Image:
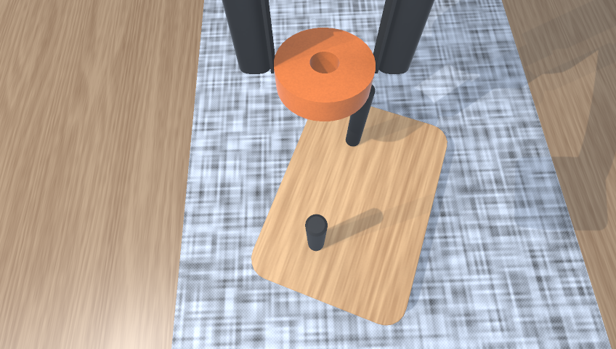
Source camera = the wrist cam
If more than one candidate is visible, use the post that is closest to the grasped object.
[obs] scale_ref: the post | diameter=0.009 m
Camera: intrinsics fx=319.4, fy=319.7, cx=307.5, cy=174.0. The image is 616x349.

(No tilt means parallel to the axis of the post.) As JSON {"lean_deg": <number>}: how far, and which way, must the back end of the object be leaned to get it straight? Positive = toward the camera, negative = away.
{"lean_deg": 8}
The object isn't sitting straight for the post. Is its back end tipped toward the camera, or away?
Away
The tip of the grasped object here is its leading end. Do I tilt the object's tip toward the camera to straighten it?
No.
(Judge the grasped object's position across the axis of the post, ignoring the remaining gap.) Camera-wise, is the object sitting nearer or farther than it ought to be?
nearer
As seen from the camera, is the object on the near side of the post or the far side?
near
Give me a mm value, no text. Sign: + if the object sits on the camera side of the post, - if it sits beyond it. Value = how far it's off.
5.1
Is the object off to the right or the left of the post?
It's off to the left.
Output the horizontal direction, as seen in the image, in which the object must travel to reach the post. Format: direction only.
right
